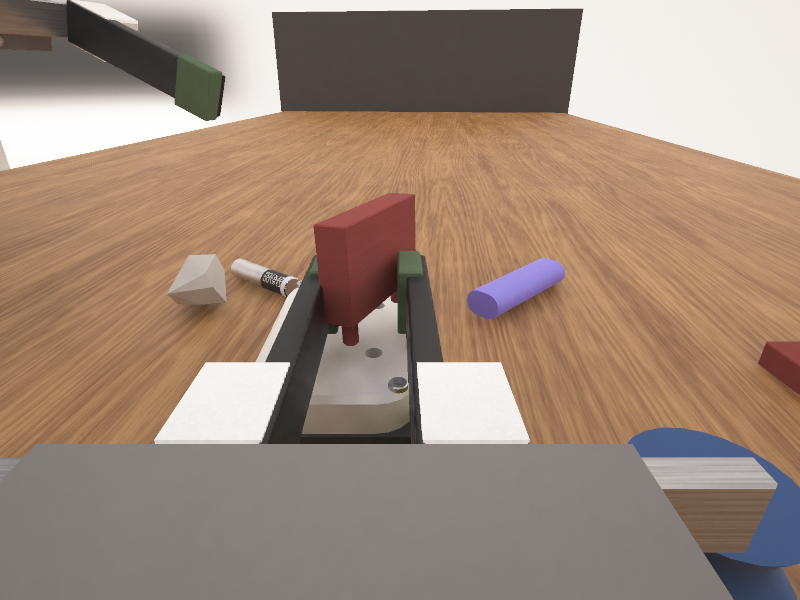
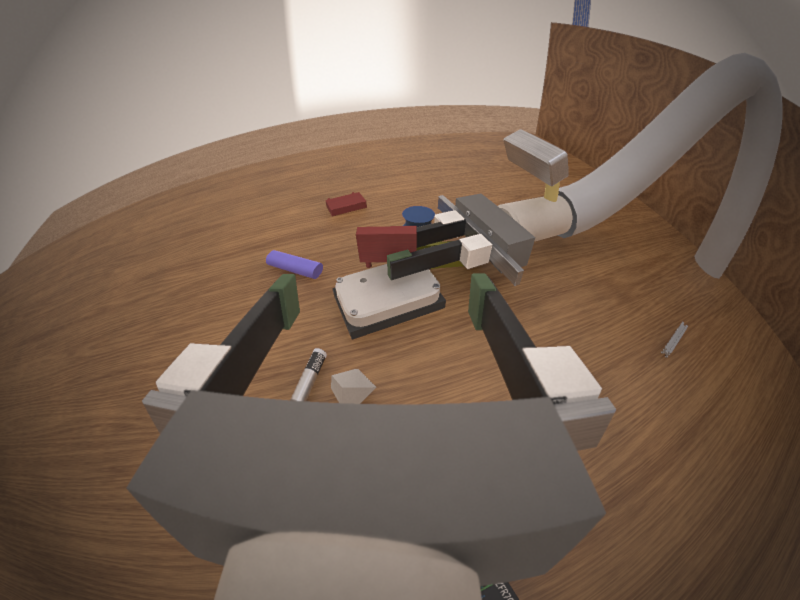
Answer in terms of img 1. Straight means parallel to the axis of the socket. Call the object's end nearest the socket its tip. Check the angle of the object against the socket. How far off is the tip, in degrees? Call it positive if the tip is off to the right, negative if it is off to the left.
+2°

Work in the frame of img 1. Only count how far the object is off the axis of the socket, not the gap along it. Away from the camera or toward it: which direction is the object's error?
Toward the camera.

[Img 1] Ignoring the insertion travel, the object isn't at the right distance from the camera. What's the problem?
It's too close to the camera.

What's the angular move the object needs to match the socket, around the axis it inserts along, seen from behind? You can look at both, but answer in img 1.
25 degrees counterclockwise

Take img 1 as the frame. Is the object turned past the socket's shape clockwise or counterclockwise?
clockwise

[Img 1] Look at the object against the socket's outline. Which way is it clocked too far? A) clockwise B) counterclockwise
A

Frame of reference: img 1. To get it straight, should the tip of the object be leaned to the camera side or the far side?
Lean it 2° to the far side.

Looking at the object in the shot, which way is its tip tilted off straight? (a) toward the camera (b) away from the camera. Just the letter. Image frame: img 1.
a

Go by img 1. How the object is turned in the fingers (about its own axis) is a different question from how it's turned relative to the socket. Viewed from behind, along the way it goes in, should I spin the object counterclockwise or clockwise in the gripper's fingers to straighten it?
counterclockwise

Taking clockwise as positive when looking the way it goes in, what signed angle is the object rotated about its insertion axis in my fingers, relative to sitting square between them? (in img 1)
25°
